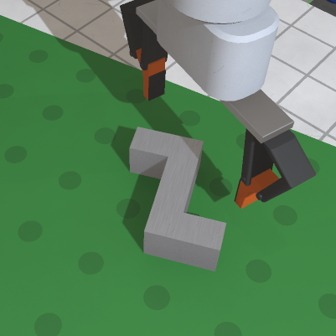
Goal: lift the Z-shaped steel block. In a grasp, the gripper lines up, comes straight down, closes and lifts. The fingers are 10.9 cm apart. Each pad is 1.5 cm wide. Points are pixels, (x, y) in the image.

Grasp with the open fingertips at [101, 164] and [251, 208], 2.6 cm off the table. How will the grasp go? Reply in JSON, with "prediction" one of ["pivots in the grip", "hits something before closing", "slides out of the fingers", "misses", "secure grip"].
{"prediction": "secure grip"}
